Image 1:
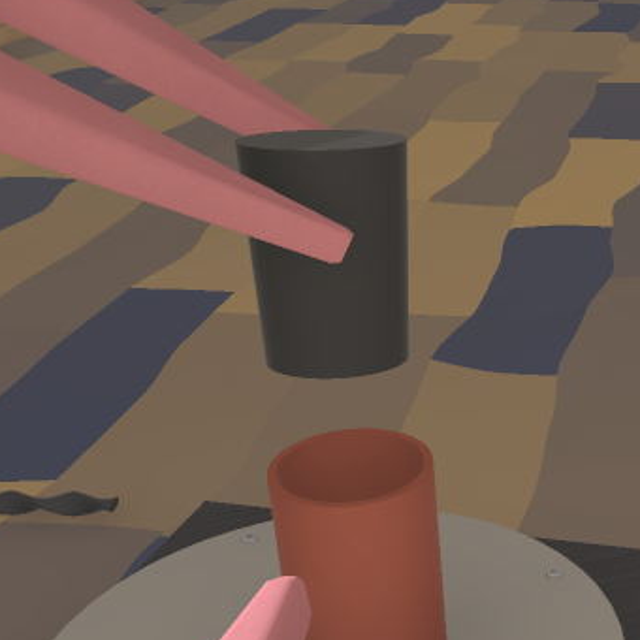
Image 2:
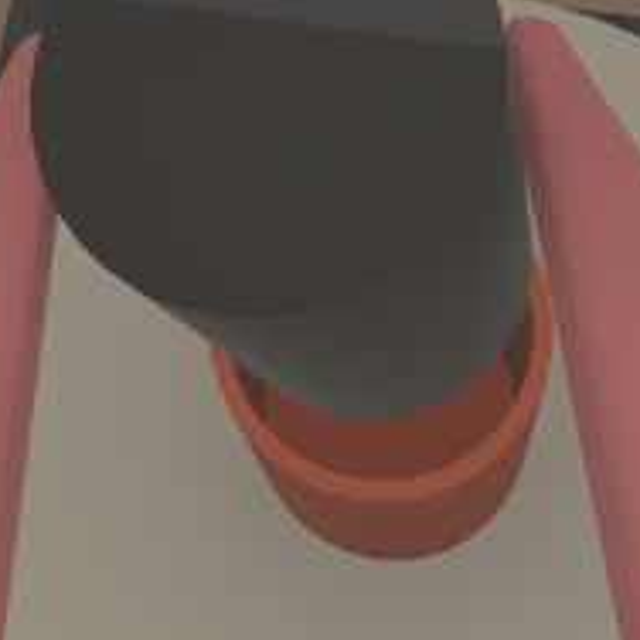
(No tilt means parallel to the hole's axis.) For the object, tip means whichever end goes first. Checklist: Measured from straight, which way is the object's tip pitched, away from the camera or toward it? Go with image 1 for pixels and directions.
The tip is pitched 7° toward the camera.

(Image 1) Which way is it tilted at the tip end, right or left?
left

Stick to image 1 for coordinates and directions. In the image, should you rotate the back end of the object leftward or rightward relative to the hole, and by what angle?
Leftward, 2°

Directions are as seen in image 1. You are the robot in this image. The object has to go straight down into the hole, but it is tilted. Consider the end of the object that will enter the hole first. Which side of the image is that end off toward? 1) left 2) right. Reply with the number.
1
